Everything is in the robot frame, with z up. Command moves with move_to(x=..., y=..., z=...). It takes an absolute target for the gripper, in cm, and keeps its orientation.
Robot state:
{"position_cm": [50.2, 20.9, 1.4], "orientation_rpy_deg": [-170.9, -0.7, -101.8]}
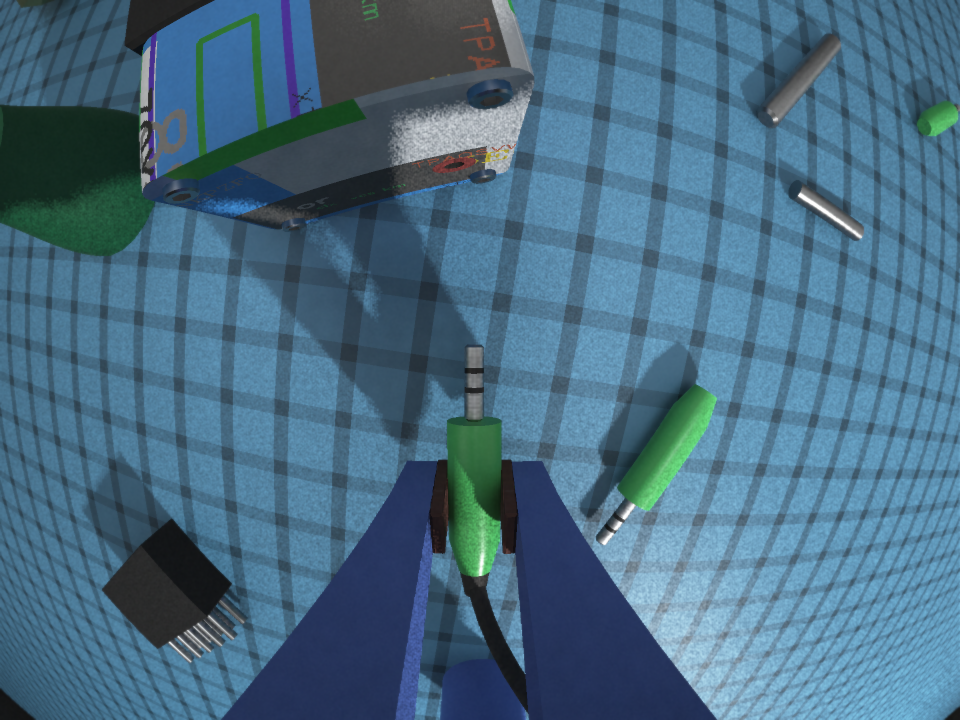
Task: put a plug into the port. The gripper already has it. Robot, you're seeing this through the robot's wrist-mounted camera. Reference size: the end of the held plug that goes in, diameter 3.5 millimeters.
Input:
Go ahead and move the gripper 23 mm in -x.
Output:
move_to(x=47.9, y=20.9, z=1.4)

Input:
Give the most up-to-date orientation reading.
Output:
[-170.9, -0.7, -101.8]
